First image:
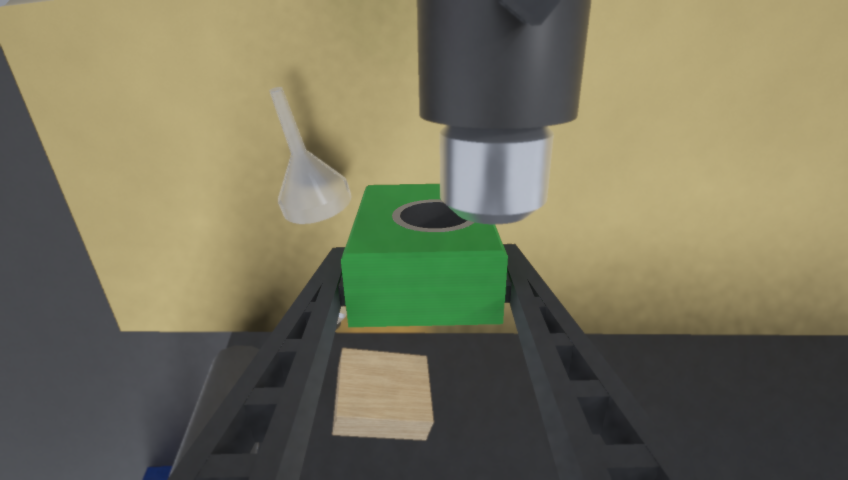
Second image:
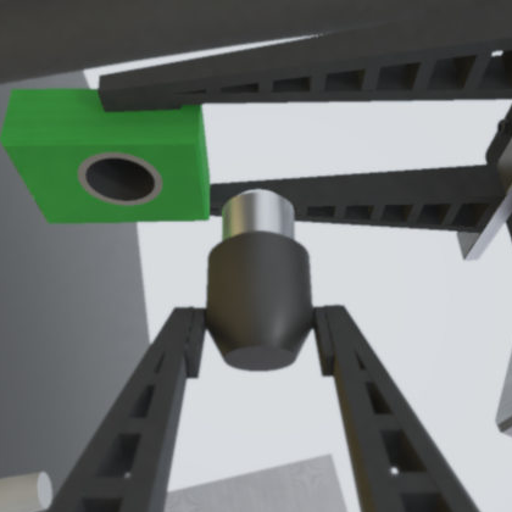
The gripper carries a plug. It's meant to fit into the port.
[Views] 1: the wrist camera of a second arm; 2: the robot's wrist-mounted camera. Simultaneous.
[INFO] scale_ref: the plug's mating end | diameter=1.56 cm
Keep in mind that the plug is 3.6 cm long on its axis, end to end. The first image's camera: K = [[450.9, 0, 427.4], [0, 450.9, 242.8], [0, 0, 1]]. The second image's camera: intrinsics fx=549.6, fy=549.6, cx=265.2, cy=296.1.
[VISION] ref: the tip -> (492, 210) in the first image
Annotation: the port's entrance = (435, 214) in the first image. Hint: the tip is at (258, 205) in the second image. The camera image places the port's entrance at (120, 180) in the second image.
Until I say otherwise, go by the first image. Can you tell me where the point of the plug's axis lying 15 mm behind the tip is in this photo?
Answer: (496, 106)
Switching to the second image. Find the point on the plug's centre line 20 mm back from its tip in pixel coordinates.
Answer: (259, 286)
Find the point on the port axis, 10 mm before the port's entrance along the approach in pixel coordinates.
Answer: (116, 215)
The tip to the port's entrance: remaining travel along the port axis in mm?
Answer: 13 mm
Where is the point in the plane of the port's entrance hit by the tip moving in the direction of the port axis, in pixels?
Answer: (256, 157)
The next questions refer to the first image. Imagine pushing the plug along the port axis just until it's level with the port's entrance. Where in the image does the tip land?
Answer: (488, 288)
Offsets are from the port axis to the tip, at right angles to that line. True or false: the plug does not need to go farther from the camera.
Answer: False
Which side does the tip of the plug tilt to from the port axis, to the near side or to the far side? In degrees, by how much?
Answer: 1 deg to the near side
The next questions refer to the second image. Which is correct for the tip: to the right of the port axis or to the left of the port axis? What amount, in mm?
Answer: 31 mm right
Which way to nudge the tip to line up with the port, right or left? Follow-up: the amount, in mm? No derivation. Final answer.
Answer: 31 mm left
